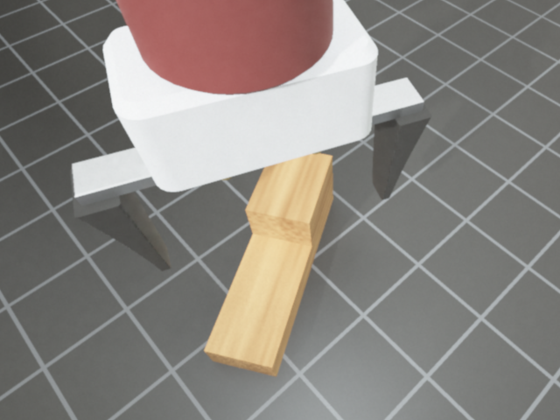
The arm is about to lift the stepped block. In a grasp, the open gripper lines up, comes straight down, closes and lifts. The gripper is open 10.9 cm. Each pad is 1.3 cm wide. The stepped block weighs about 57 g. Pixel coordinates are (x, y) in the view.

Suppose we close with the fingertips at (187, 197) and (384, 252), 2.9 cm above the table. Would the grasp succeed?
Yes.
